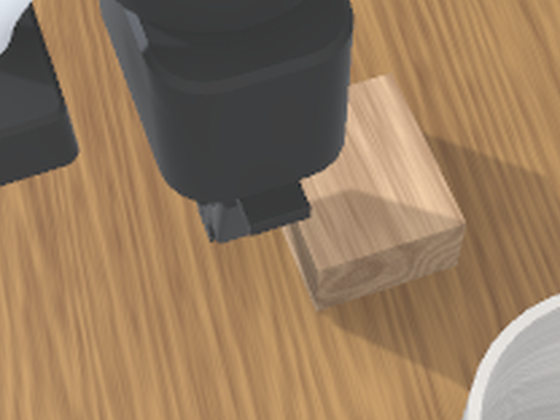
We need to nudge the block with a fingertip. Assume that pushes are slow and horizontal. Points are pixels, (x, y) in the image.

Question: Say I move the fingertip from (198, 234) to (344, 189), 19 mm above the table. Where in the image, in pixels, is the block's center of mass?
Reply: (354, 190)

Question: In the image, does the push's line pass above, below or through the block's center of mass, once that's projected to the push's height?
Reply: Through it

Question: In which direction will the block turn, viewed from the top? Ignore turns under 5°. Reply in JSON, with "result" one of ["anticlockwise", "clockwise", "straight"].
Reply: {"result": "straight"}
